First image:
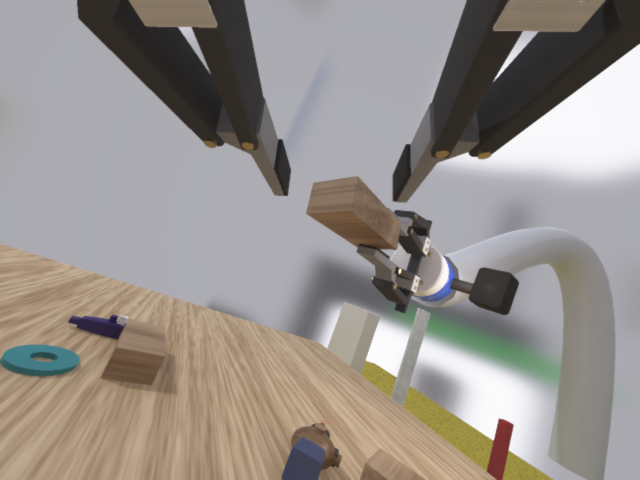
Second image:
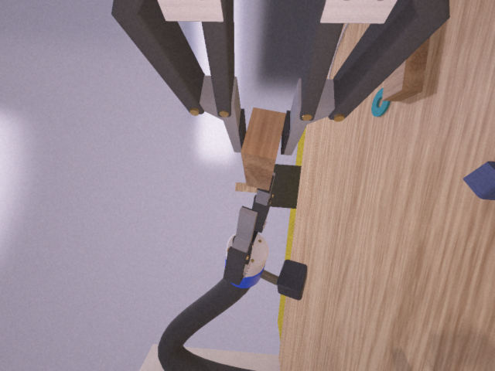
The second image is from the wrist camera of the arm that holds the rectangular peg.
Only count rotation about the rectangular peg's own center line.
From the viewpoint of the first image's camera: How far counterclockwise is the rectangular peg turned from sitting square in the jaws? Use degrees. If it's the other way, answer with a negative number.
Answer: 9

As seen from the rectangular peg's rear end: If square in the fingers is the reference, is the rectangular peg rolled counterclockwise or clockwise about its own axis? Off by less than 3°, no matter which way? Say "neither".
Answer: Clockwise
